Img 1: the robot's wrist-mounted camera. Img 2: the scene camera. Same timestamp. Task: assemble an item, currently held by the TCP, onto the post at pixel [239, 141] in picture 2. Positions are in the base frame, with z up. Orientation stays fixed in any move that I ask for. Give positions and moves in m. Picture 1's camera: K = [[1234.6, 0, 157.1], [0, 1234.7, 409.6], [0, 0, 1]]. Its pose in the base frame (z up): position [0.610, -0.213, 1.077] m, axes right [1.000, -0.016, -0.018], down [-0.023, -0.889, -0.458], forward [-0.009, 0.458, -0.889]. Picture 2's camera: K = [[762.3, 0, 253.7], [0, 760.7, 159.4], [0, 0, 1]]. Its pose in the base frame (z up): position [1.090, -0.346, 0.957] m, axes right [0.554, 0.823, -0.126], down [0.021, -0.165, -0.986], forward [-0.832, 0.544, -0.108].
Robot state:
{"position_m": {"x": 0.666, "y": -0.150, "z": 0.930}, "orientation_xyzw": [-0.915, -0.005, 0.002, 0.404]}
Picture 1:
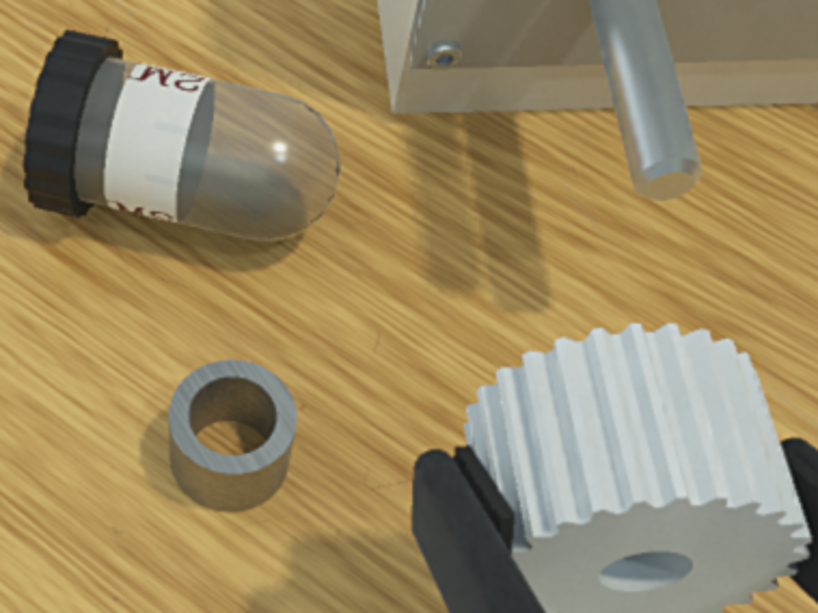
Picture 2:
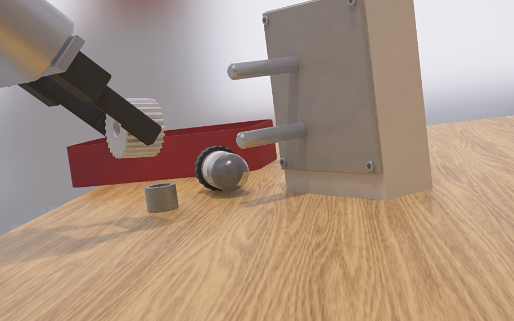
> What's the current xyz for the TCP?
{"x": 0.666, "y": -0.150, "z": 0.930}

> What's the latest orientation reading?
[-0.915, -0.005, 0.002, 0.404]
